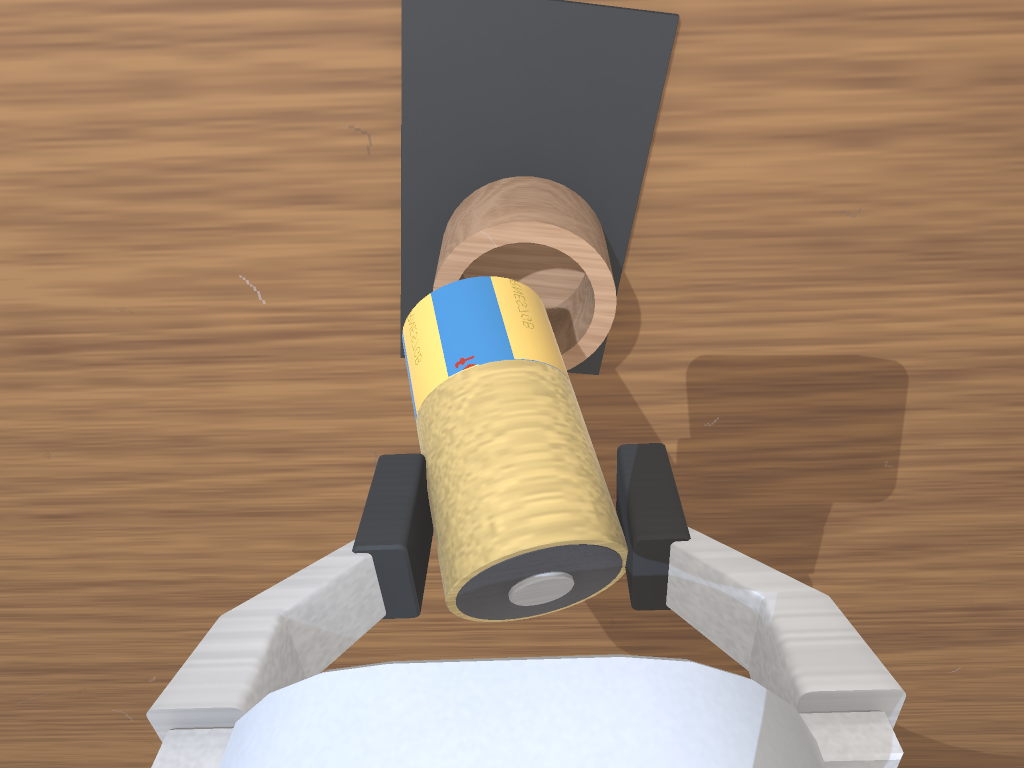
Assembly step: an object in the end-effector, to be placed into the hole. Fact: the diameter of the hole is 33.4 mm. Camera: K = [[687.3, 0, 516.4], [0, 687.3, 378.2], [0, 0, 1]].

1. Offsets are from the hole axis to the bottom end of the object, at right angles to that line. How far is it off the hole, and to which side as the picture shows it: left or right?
11.1 mm to the left

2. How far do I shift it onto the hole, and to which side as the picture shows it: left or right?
11.1 mm to the right

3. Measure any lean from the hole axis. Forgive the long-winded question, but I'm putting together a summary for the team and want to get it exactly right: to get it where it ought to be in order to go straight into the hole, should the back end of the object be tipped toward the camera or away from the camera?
Toward

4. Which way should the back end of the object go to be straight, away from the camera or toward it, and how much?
Toward the camera, 14 degrees.

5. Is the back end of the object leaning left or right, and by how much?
Right, 14°

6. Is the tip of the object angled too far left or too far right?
Too far left

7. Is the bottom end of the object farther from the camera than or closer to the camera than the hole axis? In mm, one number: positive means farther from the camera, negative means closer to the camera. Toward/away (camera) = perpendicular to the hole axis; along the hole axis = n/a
1.2

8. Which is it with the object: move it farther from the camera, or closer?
Move it closer to the camera, 1.2 mm.

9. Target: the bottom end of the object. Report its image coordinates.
(475, 329)

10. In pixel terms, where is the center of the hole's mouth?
(524, 307)

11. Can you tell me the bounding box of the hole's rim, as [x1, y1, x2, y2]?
[453, 242, 594, 363]

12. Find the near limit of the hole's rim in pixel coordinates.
(528, 242)

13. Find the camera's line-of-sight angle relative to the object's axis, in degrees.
48°

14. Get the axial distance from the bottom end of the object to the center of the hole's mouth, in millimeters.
8.7 mm

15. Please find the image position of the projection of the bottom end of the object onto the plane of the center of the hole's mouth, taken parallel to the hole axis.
(477, 309)

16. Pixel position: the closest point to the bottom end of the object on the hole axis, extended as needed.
(524, 327)

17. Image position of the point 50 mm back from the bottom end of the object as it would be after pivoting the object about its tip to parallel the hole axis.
(459, 493)
